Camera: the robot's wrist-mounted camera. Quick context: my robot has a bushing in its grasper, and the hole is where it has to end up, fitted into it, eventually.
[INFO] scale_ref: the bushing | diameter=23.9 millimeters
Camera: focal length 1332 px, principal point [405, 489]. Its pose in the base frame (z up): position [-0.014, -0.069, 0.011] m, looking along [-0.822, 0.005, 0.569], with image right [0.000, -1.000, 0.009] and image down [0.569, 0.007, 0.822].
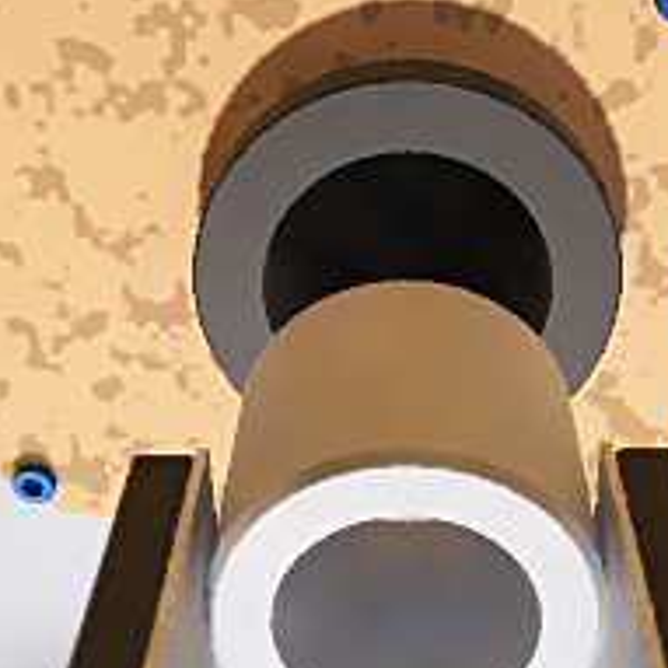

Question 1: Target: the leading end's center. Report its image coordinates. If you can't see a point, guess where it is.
[406, 432]

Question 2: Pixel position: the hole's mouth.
[407, 291]

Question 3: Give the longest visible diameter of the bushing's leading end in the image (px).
332

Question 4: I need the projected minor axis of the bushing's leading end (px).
280

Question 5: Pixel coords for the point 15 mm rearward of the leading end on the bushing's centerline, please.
[406, 559]

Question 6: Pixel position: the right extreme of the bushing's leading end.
[571, 431]

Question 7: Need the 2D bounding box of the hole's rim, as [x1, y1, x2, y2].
[262, 152, 552, 414]

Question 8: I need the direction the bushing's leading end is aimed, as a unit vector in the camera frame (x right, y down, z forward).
[0.00, -0.57, 0.82]

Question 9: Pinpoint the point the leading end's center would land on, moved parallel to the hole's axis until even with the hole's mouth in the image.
[405, 259]

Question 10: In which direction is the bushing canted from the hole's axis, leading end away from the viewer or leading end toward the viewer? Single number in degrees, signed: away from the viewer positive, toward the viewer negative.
0.0

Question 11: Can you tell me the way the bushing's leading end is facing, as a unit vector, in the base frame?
[-1.00, 0.00, 0.00]

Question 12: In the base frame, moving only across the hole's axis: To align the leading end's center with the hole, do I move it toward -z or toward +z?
+z

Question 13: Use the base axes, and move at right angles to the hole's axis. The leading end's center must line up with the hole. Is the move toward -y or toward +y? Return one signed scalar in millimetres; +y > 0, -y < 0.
-0.1

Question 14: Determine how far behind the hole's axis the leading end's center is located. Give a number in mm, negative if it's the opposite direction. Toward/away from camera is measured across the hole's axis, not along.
-3.2

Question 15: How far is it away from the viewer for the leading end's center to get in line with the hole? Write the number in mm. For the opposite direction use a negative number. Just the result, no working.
+3.2
